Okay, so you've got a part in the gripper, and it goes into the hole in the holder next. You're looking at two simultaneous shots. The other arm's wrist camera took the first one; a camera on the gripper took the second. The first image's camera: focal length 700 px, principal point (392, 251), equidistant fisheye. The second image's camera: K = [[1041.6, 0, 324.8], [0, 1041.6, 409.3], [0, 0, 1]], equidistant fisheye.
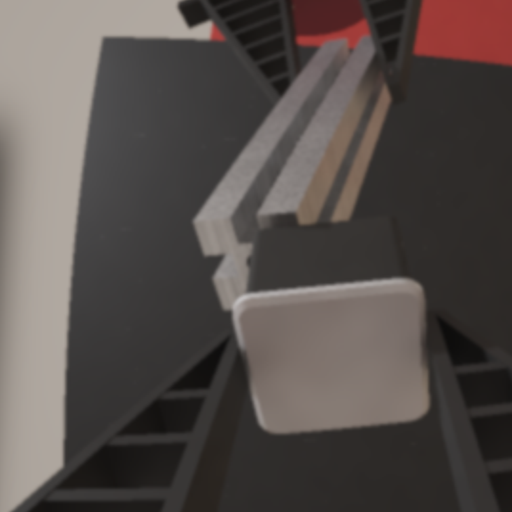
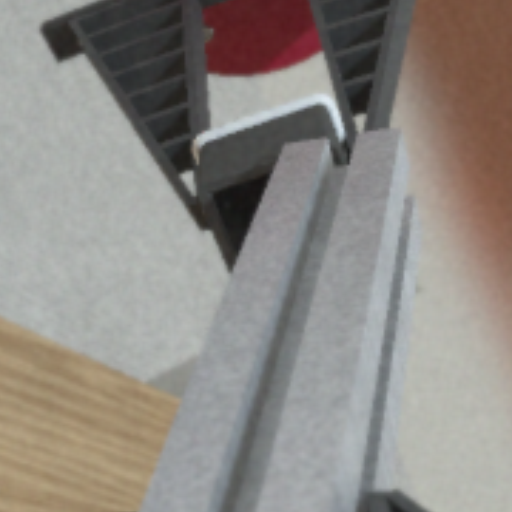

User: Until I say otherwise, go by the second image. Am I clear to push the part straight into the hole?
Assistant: Not yet. Tilt the part's tail end 12.0 degrees right and 2.2 degrees toward the camera, pivoting on its leading end. Turn it 5.8 degrees counterclockwise, as seen from its tail end. Shift the part 13 mm left and 6 mm away from the camera. Then push it straight in.

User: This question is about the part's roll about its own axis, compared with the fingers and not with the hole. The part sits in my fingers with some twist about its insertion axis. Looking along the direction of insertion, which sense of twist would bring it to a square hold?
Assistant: Clockwise
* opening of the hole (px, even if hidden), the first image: (332, 282)
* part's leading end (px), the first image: (257, 263)
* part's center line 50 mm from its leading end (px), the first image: (314, 150)
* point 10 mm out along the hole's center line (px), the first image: (331, 253)
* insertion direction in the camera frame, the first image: [0.09, 0.53, -0.85]
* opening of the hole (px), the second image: (287, 226)
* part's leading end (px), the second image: (354, 188)
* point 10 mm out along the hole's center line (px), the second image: (289, 251)
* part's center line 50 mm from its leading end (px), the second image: (312, 357)
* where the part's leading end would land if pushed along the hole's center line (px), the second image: (353, 182)
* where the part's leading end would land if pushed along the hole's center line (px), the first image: (256, 270)
